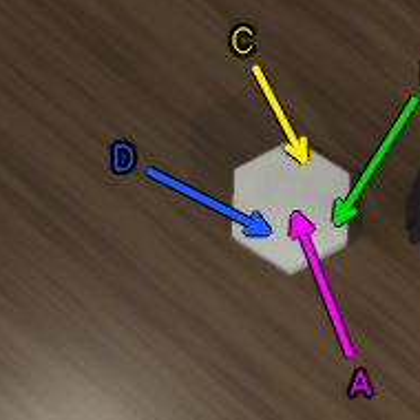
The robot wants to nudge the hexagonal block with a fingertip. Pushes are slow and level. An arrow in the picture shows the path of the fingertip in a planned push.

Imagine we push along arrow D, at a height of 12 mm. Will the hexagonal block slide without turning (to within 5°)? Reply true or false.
false
